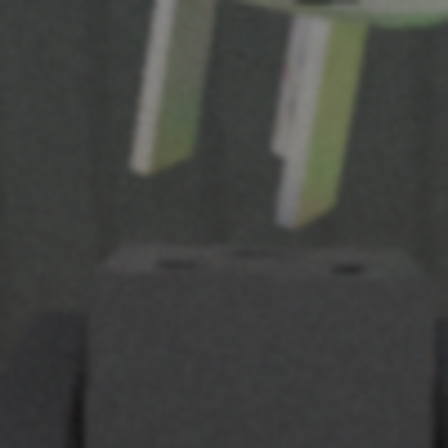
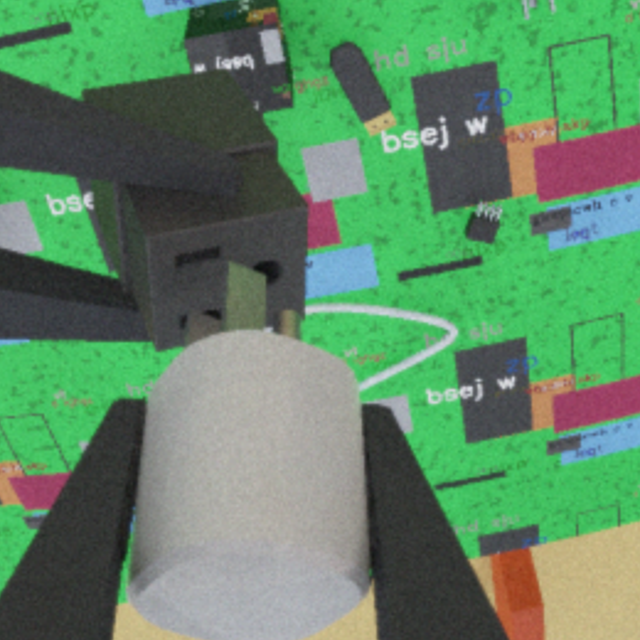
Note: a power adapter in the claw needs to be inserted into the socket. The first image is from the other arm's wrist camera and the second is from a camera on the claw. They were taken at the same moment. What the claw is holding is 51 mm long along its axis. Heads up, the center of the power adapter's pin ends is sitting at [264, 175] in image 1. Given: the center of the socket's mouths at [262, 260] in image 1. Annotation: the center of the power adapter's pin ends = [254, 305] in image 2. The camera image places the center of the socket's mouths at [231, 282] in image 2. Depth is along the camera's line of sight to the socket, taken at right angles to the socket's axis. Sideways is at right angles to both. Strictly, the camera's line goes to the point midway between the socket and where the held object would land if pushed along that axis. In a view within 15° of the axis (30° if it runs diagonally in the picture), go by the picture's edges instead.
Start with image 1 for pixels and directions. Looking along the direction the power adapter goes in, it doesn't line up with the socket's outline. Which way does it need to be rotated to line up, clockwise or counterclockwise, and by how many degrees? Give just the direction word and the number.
counterclockwise 28.0
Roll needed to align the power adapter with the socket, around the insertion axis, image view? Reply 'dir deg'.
ccw 28.0
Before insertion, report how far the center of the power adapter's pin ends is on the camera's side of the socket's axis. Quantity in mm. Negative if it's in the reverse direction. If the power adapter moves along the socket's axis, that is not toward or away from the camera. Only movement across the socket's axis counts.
-1.8
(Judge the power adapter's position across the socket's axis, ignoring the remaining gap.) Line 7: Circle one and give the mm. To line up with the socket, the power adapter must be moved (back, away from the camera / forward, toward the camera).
Forward, toward the camera, 1.8 mm
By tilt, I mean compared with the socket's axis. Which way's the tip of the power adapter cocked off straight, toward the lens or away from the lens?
Away
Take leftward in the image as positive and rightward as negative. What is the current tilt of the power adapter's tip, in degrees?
7.9°
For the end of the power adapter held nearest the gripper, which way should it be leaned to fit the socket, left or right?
left
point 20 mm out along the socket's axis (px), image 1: [268, 4]
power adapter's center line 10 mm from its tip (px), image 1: [285, 56]
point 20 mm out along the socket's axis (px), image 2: [272, 362]
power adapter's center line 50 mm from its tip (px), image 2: [246, 596]
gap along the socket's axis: 6.6 mm
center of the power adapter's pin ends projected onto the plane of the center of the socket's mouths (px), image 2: [241, 280]
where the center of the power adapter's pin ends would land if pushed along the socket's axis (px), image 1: [262, 259]
